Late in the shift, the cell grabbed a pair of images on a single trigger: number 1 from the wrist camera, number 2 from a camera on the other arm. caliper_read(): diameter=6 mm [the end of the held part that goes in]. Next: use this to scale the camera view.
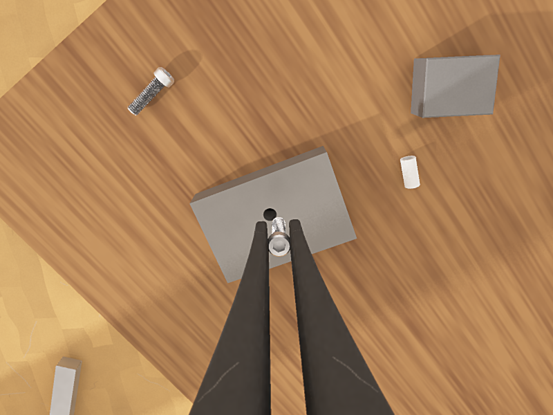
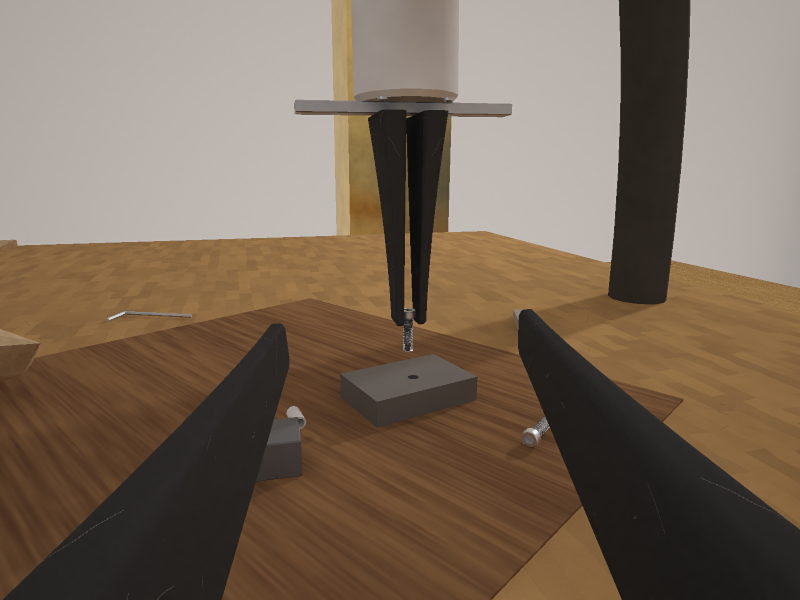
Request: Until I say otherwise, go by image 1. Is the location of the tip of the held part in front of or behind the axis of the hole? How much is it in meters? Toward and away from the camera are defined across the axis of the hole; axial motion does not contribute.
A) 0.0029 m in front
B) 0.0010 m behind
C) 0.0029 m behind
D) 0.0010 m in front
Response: A
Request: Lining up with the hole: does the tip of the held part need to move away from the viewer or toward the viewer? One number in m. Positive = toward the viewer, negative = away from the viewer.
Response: -0.0029
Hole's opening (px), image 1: [269, 214]
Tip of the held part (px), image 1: [278, 223]
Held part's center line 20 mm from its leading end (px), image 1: [279, 241]
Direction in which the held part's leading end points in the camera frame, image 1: [0.00, -0.33, 0.94]
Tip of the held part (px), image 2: [407, 350]
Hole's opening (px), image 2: [413, 377]
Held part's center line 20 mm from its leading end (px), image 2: [408, 317]
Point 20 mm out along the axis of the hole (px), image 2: [413, 346]
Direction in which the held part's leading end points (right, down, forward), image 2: [-0.01, 0.97, 0.24]
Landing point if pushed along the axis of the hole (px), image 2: [407, 379]
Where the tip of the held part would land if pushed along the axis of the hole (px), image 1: [278, 209]
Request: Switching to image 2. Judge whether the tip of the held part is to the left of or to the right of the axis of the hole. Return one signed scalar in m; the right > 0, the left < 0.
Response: -0.0035
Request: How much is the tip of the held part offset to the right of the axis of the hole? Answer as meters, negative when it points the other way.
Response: -0.0035
